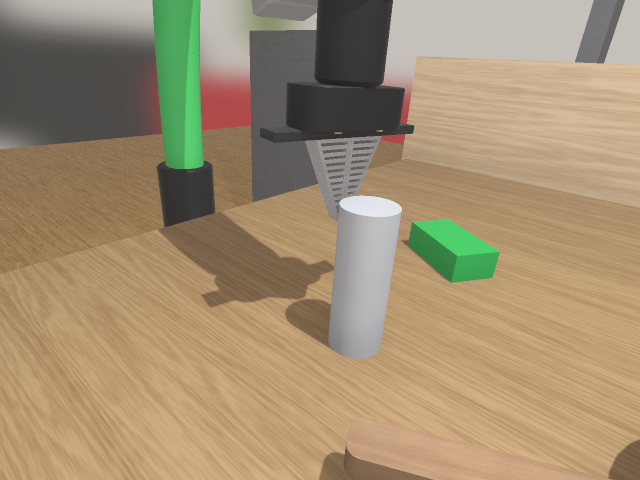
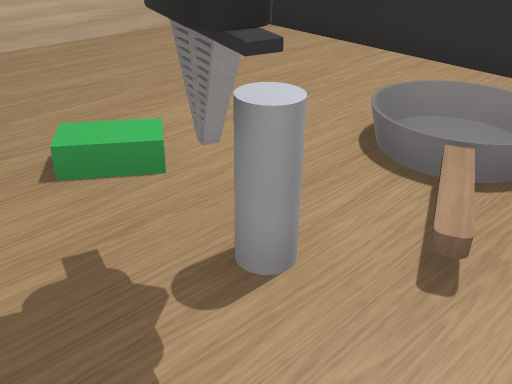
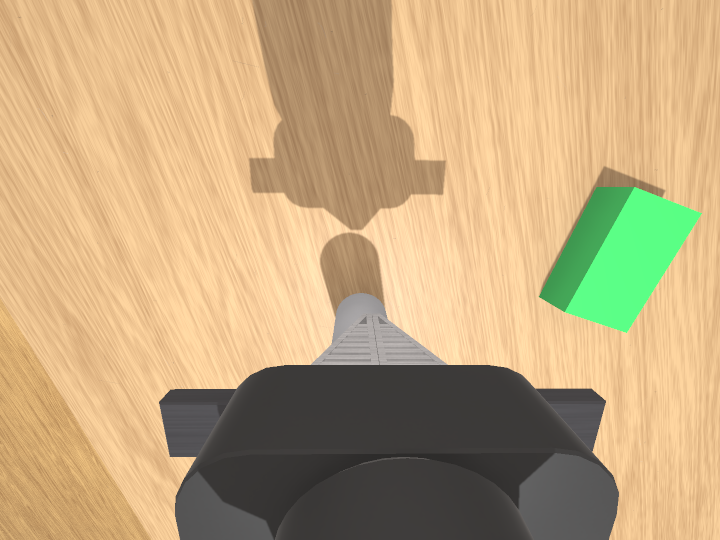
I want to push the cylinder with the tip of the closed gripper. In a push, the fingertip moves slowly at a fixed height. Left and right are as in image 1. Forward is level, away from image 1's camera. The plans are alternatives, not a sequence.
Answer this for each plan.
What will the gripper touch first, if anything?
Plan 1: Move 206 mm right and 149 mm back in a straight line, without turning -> The cylinder
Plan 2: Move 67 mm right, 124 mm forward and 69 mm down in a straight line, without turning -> Nothing
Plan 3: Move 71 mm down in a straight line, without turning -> The cylinder
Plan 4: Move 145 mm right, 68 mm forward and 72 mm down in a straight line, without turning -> The block
